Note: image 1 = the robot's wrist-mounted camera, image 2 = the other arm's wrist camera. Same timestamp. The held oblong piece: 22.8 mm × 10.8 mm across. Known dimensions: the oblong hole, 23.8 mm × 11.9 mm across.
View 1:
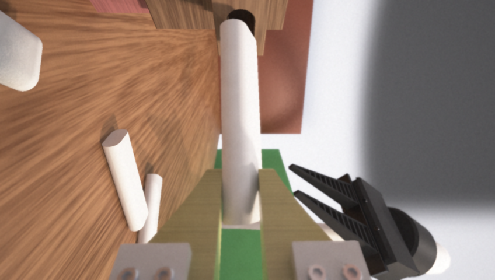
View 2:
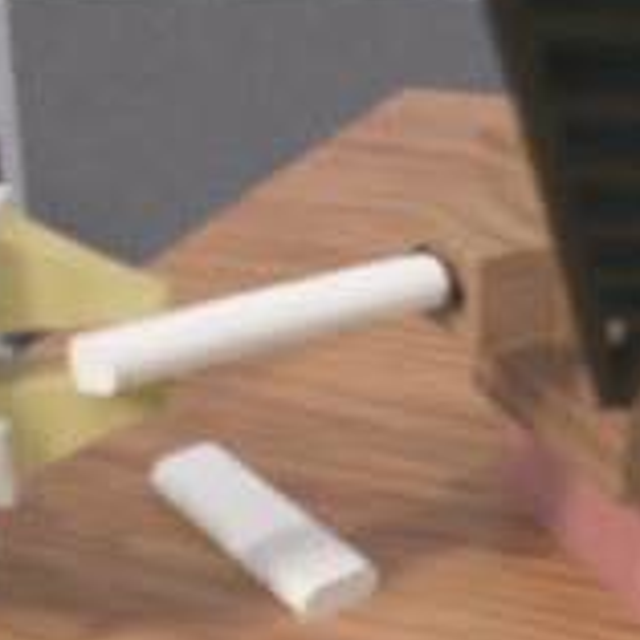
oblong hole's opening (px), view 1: [240, 31]
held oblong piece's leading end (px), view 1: [239, 35]
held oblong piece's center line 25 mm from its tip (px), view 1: [240, 90]
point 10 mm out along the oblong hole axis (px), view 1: [240, 50]
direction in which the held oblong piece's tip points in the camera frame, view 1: [-0.03, -0.98, 0.19]
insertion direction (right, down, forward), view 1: [-0.01, -0.94, 0.33]
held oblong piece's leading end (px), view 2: [415, 283]
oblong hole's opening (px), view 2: [438, 280]
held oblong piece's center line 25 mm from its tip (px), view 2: [317, 306]
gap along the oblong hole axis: 4.3 mm
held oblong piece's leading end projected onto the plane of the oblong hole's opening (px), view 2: [433, 279]
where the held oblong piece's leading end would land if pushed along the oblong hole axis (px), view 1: [239, 27]
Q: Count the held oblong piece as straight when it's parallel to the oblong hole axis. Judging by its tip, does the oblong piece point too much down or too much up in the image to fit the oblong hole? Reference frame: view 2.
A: up
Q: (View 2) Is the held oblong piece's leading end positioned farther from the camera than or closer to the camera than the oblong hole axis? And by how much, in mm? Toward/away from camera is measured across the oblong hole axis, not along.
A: 2.5 mm farther
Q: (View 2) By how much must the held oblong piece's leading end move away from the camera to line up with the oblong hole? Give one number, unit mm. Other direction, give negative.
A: -2.5
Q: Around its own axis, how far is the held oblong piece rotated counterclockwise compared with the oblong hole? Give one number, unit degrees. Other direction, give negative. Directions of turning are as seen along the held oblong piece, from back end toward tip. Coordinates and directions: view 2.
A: 22
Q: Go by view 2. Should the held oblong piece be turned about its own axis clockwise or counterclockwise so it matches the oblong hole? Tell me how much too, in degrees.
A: 22 degrees clockwise
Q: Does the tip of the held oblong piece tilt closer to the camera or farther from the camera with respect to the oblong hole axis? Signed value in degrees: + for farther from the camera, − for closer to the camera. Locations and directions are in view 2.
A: 8
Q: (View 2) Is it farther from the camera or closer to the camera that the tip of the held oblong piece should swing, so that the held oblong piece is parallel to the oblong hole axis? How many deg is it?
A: 8 degrees closer
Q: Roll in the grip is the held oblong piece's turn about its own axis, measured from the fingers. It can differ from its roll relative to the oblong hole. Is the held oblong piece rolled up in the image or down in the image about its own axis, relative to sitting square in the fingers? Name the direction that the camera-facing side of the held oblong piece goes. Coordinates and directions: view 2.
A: up
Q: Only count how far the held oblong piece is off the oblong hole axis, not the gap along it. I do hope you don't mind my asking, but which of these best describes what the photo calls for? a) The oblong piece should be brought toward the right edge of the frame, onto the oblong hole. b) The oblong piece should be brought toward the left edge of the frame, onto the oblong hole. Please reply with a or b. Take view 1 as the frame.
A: a
